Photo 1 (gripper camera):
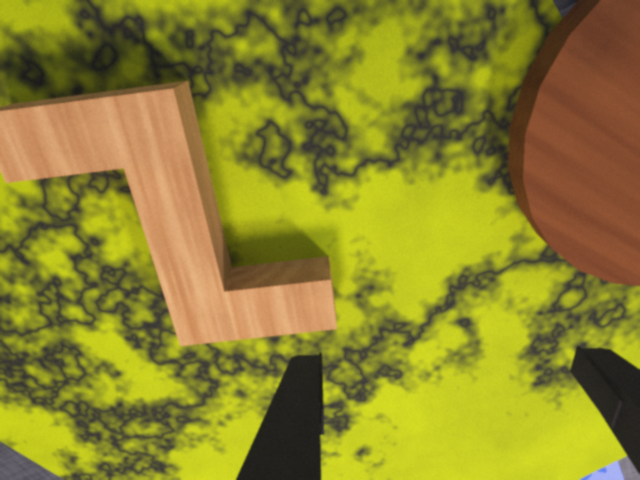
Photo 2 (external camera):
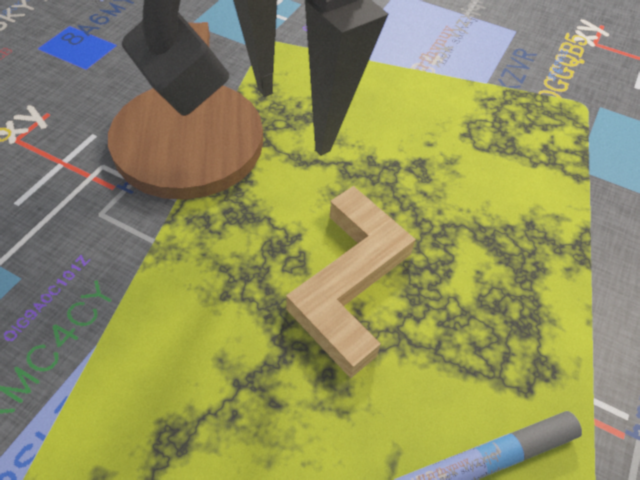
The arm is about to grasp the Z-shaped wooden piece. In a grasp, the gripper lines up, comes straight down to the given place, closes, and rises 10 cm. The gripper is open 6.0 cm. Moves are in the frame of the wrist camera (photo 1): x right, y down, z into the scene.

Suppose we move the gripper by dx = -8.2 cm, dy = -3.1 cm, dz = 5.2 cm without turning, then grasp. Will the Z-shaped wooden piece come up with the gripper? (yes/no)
no
